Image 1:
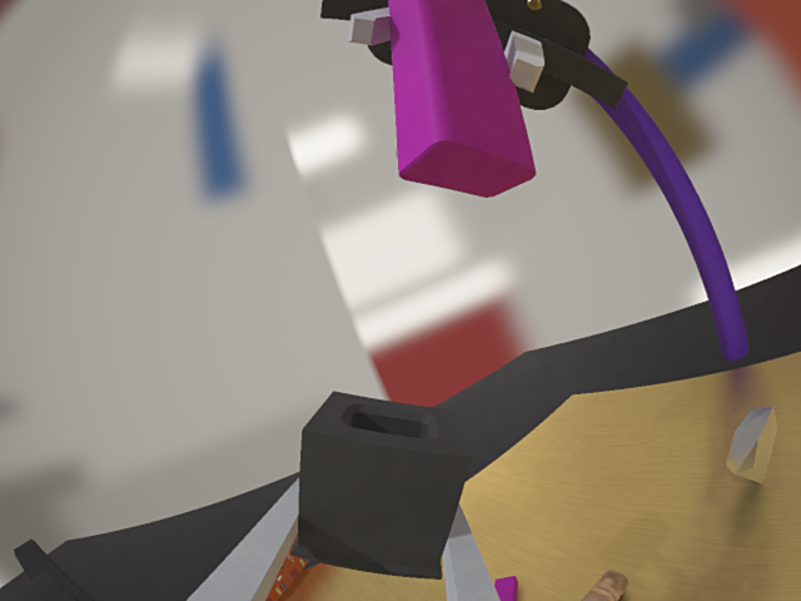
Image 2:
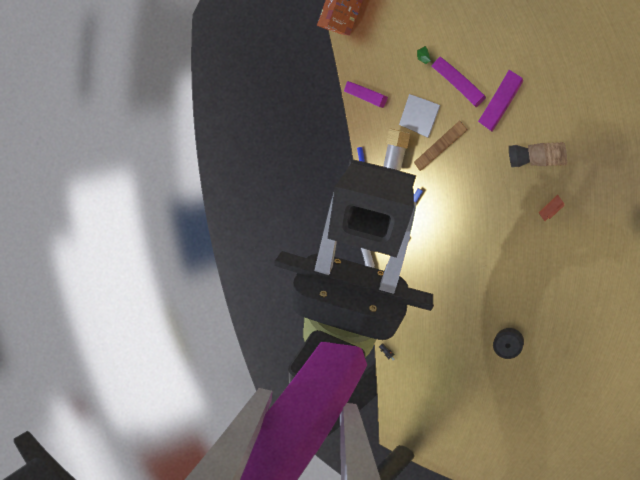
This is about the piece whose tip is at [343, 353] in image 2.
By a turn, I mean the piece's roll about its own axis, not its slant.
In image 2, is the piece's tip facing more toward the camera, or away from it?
Away
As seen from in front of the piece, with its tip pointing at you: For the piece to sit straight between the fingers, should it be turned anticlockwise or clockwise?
Anticlockwise
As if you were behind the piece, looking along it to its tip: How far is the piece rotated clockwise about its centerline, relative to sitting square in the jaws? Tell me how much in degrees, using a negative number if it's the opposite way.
-28
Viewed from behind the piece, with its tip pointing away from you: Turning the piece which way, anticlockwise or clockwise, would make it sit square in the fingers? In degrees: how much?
Clockwise, 28 degrees
